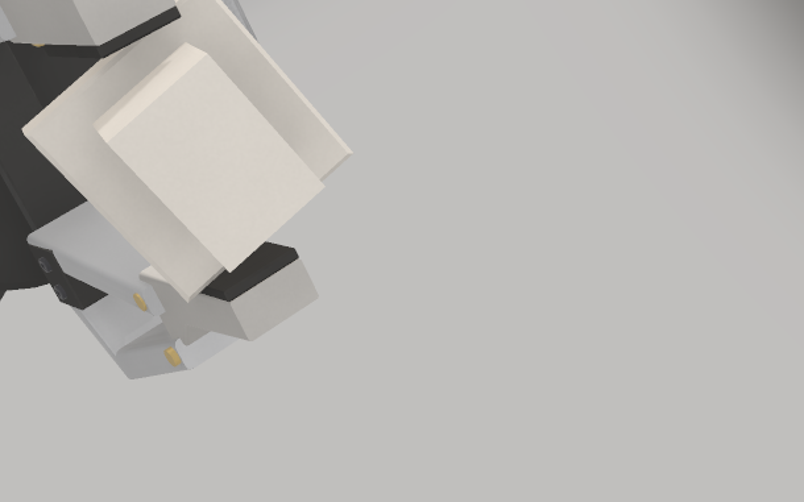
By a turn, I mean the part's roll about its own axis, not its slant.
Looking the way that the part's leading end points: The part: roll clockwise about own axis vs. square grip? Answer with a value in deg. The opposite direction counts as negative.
15.7
